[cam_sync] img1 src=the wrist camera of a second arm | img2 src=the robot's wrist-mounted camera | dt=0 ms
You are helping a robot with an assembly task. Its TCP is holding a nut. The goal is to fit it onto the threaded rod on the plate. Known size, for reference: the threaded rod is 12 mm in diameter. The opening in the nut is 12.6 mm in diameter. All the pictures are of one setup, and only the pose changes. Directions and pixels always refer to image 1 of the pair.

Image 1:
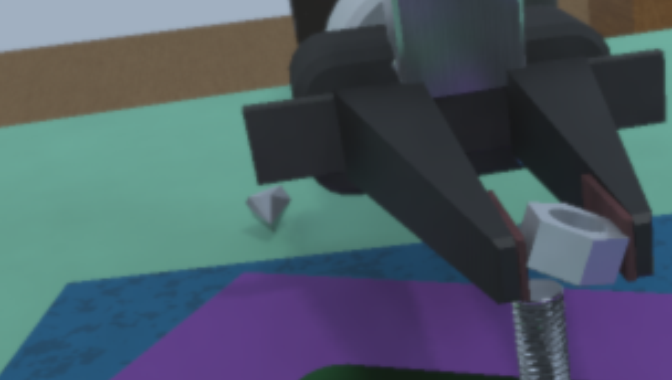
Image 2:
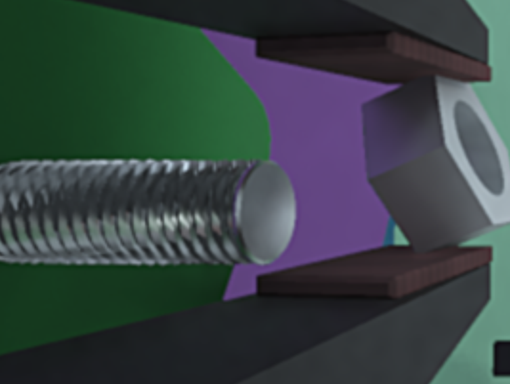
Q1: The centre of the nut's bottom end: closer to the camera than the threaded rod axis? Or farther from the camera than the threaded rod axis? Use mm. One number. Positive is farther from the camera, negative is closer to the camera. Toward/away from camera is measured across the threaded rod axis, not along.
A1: -12.1
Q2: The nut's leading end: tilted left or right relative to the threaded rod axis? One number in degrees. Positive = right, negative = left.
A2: -21
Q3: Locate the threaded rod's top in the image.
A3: [536, 289]
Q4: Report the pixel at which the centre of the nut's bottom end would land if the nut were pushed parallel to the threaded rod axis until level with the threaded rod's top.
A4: [567, 311]

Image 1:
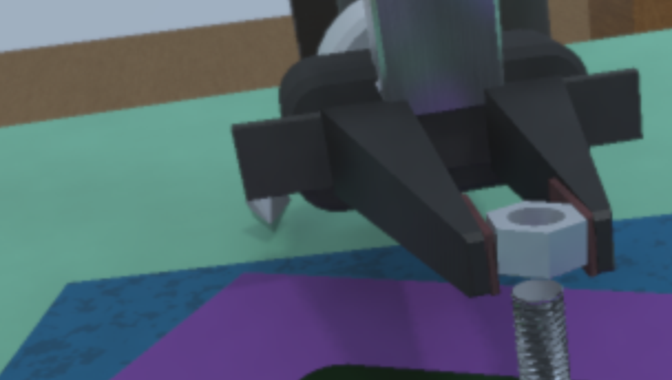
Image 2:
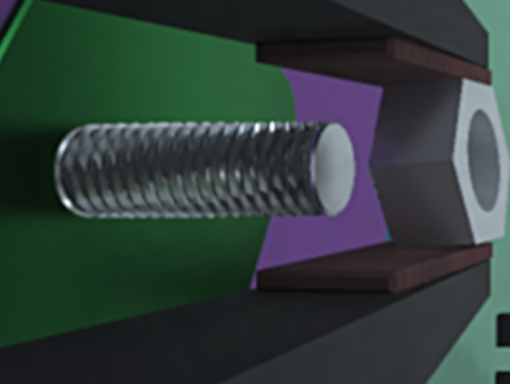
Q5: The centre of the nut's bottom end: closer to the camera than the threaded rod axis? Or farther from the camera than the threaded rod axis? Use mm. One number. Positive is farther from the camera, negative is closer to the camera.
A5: -2.6
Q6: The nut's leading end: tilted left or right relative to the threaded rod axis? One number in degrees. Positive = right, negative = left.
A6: -4
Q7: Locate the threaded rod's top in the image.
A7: [536, 289]
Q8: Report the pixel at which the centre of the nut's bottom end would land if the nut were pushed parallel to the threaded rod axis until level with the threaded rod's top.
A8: [540, 294]

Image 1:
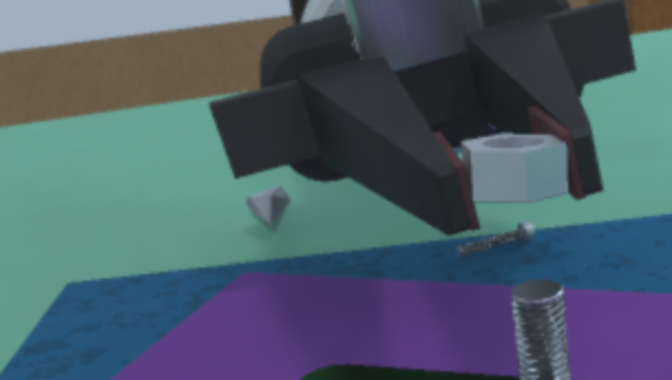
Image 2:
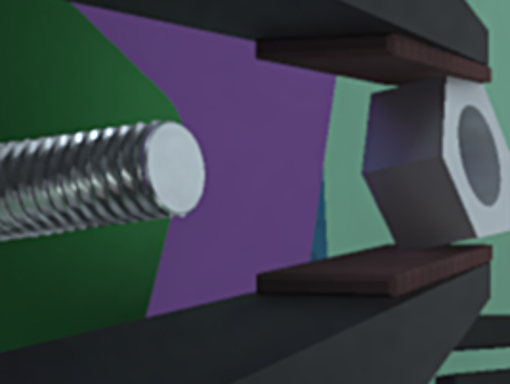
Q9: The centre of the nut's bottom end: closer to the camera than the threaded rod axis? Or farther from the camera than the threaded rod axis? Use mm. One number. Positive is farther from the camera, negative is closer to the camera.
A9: -7.2
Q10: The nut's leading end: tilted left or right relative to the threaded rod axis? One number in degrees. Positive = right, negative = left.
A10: -3
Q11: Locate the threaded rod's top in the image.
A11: [536, 289]
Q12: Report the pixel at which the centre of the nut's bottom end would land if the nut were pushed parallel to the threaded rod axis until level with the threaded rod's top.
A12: [526, 305]

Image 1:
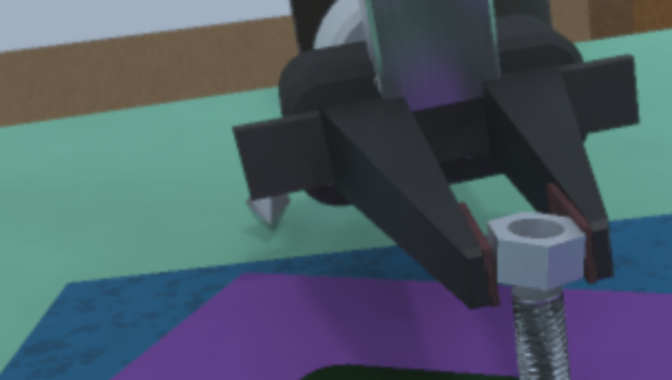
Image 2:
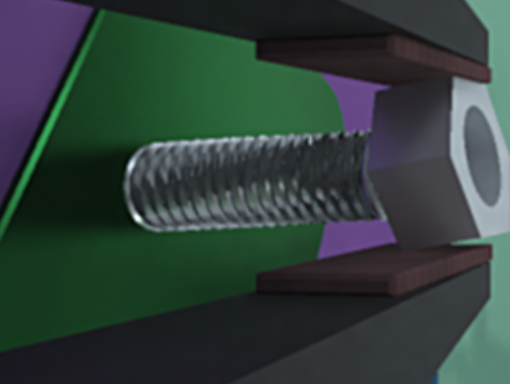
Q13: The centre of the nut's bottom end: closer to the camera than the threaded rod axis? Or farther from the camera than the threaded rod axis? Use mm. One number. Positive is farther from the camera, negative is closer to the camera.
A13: 2.1
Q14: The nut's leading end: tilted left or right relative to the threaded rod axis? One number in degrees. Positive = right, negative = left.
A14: -7
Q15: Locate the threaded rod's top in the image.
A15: [536, 289]
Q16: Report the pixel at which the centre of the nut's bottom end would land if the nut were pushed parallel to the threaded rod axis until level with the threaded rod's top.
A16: [535, 285]
